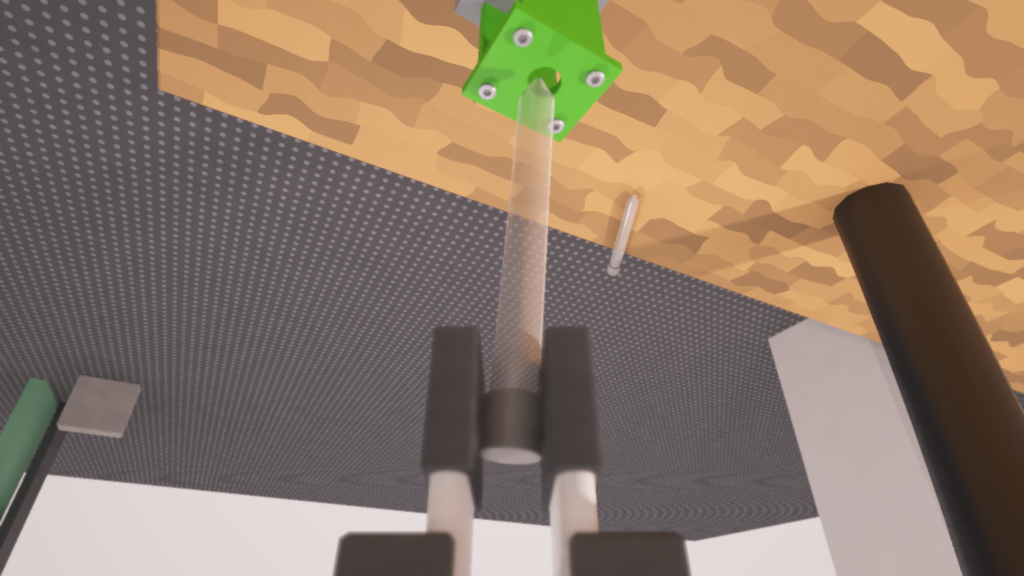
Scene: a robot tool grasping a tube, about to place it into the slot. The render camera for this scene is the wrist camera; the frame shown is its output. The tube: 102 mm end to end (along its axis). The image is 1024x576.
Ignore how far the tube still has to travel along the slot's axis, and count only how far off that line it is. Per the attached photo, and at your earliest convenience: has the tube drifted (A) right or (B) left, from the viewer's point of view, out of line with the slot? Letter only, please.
B

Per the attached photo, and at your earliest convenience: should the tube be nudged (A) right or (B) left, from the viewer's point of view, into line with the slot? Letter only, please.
A

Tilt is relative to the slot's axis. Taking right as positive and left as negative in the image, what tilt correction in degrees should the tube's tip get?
-4°

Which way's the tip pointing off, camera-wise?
Toward the camera.

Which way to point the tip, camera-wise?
Away from the camera.

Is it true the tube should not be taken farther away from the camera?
No

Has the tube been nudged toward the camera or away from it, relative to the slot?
Toward it

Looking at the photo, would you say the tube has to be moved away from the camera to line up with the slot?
Yes
